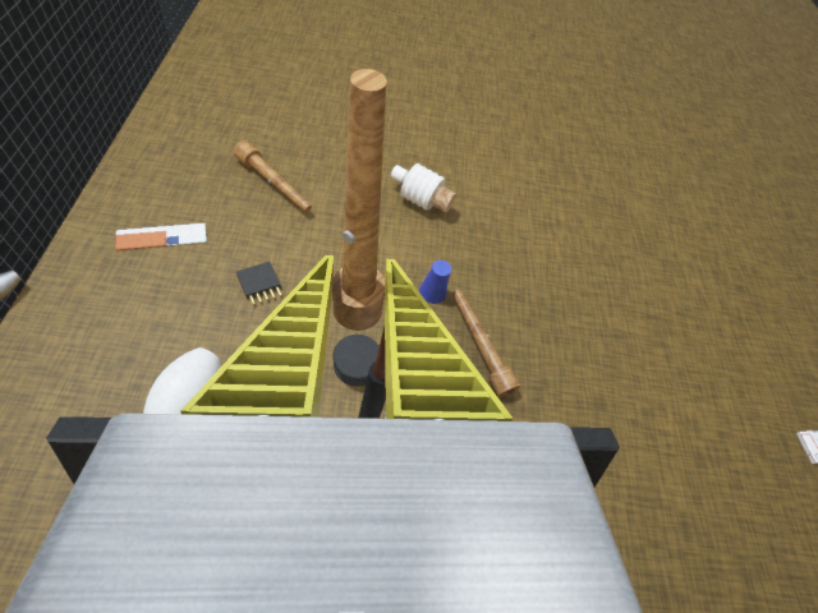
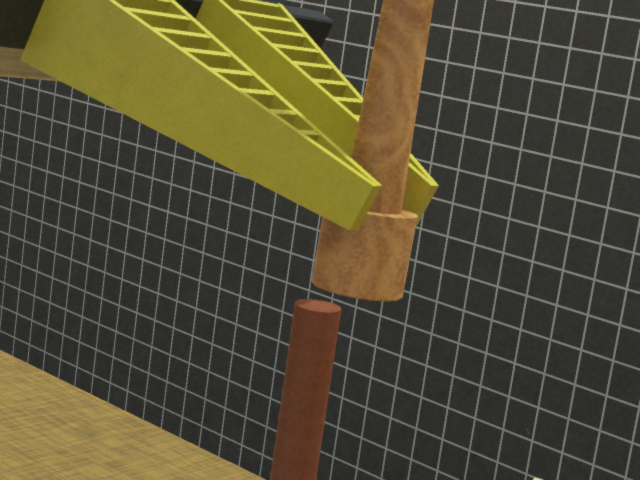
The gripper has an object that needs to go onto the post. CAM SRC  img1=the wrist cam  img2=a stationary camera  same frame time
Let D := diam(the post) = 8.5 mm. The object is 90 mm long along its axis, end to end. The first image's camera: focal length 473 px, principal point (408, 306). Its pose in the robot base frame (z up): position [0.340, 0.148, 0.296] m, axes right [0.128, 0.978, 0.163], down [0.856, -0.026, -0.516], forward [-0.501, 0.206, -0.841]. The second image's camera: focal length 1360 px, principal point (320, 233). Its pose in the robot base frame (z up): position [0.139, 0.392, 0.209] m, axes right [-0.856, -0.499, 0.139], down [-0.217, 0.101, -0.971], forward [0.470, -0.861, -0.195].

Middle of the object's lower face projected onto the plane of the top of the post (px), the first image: (357, 310)
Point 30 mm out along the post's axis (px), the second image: (341, 142)
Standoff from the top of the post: 0.6 mm
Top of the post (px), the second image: (318, 305)
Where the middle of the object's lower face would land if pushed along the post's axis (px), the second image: (356, 292)
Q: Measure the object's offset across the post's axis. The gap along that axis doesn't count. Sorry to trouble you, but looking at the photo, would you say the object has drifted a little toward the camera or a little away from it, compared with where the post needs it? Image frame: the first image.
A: toward
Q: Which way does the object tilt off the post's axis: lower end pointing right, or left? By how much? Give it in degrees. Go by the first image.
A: Right, 3°
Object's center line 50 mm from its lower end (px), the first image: (362, 215)
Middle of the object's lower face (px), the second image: (356, 289)
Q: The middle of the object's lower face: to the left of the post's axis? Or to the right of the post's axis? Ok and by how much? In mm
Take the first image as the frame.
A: Left, 15.2 mm
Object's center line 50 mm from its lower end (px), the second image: (403, 29)
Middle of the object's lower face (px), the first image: (357, 309)
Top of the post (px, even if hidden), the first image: (400, 307)
